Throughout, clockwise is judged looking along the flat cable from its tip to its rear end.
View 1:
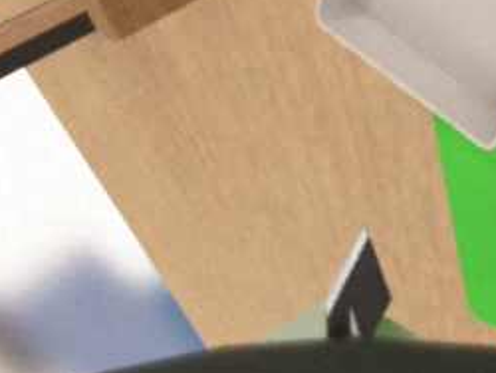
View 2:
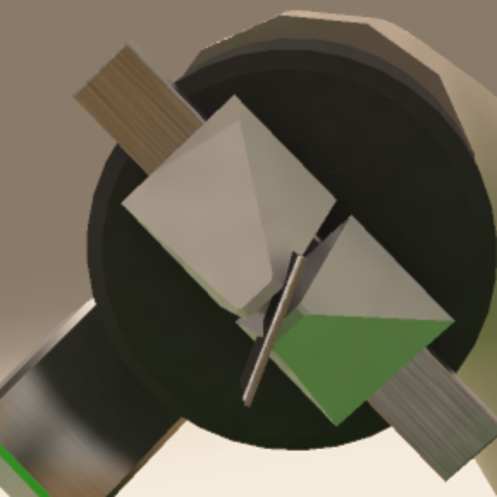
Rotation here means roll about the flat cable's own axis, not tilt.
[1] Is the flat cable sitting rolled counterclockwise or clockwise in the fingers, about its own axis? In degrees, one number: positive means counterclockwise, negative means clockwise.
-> 25

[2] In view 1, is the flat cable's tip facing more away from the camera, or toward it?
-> Away

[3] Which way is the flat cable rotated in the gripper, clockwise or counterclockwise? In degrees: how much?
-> 25 degrees counterclockwise
